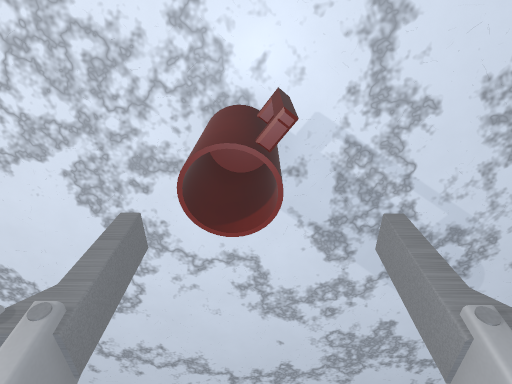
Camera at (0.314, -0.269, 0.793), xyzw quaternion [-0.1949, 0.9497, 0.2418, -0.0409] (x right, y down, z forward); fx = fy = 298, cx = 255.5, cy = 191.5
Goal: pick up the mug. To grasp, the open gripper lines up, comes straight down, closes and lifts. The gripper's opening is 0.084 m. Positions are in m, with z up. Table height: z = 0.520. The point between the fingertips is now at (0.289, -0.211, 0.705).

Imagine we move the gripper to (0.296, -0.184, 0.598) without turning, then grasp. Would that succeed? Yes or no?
Yes
